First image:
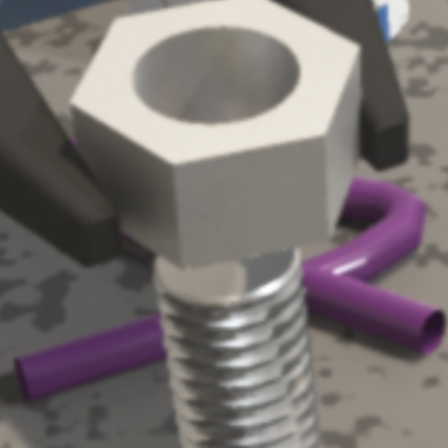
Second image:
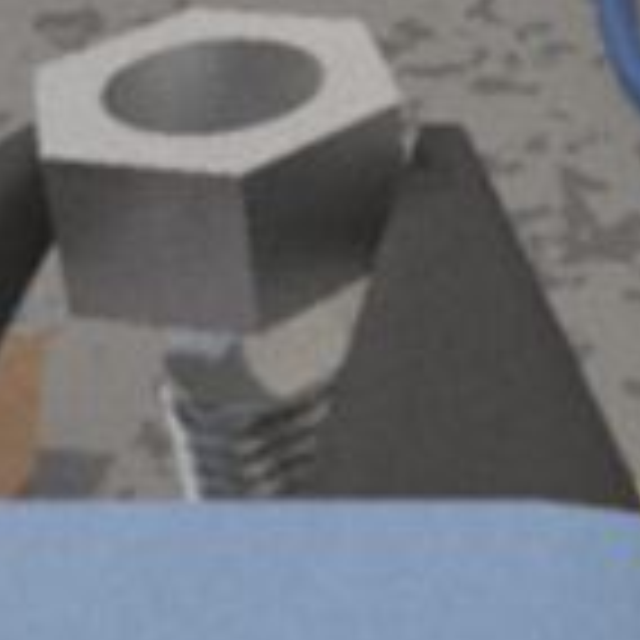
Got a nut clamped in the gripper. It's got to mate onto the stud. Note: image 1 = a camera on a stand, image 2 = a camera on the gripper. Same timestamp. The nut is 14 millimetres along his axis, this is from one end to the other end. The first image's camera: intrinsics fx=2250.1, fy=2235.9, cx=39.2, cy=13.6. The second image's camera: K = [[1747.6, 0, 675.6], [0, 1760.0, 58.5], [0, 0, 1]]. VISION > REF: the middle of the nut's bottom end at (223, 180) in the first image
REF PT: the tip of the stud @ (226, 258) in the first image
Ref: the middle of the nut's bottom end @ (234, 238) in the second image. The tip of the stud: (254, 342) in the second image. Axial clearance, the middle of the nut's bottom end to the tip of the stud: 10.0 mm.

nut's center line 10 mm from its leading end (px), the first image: (217, 102)
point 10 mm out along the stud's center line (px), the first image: (215, 177)
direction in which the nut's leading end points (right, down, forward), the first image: [0.10, 0.82, 0.56]
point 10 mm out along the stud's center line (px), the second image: (236, 247)
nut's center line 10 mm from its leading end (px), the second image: (220, 126)
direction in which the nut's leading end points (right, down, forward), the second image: [0.00, 0.90, 0.43]
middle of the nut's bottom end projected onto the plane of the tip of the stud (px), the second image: (252, 332)
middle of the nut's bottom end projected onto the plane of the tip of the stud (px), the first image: (233, 262)
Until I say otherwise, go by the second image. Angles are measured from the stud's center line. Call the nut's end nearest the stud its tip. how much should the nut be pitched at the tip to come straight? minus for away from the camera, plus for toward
-8°
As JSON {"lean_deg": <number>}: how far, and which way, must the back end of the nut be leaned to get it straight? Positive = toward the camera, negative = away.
{"lean_deg": 8}
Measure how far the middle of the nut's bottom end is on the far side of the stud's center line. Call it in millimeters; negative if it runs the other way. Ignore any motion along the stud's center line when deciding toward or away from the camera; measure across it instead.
+1.2
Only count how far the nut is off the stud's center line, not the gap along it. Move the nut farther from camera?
No
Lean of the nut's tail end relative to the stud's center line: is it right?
yes
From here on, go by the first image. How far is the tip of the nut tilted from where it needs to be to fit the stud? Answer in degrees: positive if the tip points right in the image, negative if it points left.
-2°
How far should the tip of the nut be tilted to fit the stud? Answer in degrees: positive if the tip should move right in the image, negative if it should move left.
+2°
